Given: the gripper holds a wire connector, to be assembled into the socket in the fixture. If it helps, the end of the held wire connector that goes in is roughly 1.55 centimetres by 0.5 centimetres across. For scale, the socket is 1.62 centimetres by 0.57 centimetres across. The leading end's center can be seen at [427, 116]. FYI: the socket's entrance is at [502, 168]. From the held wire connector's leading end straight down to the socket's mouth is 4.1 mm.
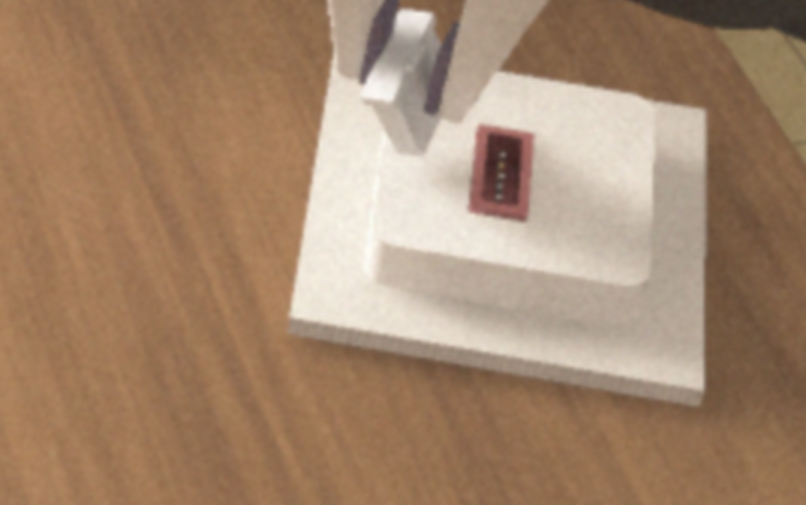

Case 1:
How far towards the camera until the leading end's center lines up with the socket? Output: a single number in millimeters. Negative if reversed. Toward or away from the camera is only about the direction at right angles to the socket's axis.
4

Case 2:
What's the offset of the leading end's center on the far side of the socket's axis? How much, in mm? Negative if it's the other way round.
4

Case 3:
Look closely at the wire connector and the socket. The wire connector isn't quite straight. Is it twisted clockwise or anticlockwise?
clockwise

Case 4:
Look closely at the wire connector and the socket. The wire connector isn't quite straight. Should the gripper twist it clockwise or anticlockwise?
anticlockwise

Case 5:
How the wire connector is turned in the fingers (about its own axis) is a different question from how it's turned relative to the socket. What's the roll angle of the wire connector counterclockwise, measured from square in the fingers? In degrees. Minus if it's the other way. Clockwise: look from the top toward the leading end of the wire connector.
3

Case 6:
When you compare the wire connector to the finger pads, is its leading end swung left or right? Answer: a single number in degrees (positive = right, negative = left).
25

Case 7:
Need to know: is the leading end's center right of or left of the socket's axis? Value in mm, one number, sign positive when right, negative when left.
-13

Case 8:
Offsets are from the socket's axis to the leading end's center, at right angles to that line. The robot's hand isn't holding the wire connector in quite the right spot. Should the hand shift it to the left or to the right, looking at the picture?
It should shift it to the right.

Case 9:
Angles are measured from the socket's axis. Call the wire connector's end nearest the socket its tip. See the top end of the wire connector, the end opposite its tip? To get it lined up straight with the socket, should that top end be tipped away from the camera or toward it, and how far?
Away from the camera, 15 degrees.

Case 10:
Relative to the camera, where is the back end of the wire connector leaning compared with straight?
Toward the camera

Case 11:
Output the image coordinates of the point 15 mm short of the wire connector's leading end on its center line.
[398, 58]

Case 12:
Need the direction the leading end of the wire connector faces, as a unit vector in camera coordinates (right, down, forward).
[0.37, 0.65, 0.67]

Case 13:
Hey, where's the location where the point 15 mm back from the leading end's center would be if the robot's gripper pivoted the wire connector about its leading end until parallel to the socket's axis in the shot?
[441, 44]

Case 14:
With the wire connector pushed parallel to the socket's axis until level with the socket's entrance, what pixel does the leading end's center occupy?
[423, 136]
